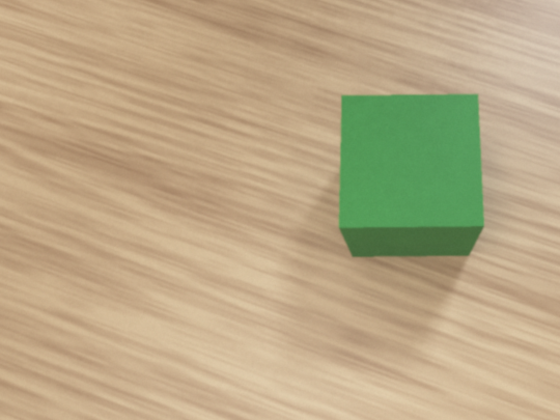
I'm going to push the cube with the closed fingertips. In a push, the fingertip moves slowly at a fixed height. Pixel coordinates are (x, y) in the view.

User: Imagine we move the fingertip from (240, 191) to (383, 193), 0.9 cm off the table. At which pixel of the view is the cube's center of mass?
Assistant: (410, 181)

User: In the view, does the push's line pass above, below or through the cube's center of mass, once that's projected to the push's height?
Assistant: Through it

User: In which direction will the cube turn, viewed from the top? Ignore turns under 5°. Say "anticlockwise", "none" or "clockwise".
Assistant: none
